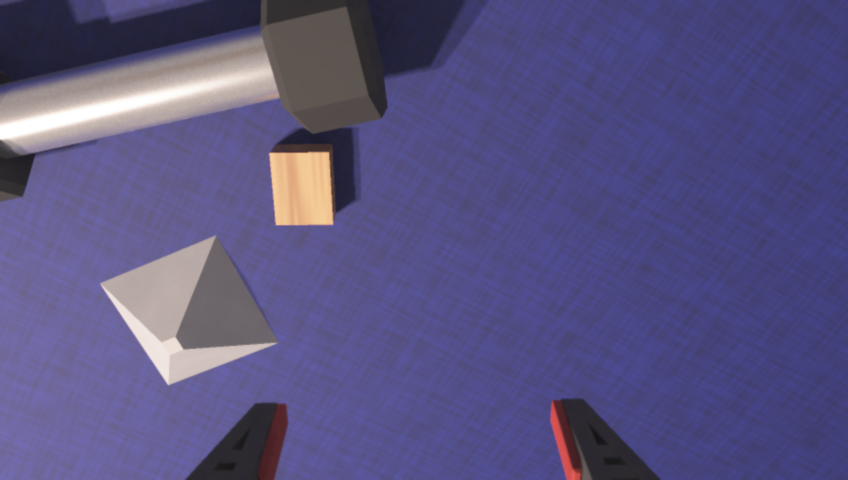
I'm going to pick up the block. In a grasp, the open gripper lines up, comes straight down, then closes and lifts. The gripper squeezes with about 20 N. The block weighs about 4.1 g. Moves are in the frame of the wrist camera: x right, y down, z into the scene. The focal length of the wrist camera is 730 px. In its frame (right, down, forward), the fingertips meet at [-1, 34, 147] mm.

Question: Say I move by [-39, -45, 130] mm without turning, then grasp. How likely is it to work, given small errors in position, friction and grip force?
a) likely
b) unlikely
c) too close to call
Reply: a

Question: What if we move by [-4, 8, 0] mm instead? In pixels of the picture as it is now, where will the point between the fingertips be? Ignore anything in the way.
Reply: [402, 448]

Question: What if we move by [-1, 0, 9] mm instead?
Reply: [416, 401]
